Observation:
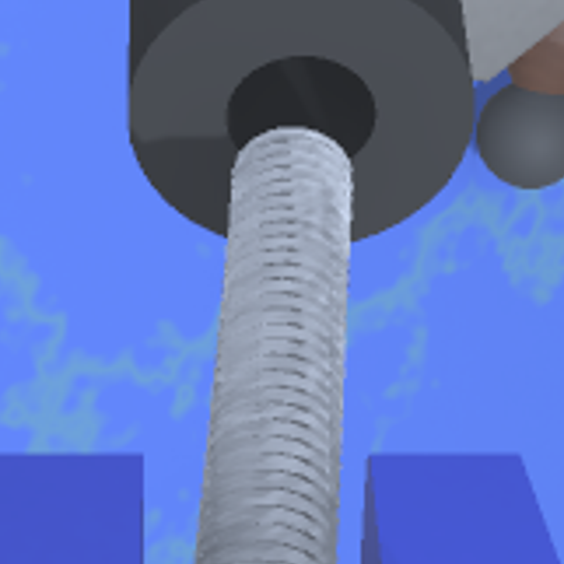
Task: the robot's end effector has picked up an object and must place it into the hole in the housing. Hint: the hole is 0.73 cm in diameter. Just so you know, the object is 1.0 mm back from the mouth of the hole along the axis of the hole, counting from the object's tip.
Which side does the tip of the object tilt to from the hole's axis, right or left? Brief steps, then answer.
Tip at [293, 172]
20 mm back along its center line: [273, 452]
If it were straight, that would be at [309, 458]
The difference has a component of 35.5 px left
At about 23.1 px/mm, that's 35.5 / 23.1 = 1.5 mm
Its rear end leans asin(1.5 / 20) = 4° that way, so its tip points right
=> Right

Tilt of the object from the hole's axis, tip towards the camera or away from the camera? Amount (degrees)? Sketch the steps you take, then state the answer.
Tip at [293, 172]
20 mm back along its center line: [273, 452]
If it were straight, that would be at [309, 458]
The difference has a component of 6.6 px towards the camera
At about 16.52 px/mm, that's 6.6 / 16.52 = 0.4 mm
Its rear end leans asin(0.4 / 20) = 1° that way, so its tip points away from the camera
=> Away, 1°

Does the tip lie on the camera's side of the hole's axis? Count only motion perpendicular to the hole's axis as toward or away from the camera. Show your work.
Tip at [293, 172], hole at [300, 116]
Gap along the axis ≈ 1.0 mm
Pushed straight in, it lands at [293, 159]
Its miss has a component of 42.1 px away from the camera
Scale that way ≈ 16.13 px/mm
Offset = 42.1 / 16.13 = 2.6 mm
=> No

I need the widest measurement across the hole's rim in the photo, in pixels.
150 px

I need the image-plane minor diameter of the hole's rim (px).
119 px

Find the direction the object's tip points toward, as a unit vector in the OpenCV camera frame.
[0.08, -0.63, 0.77]

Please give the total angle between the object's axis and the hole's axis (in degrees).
5°
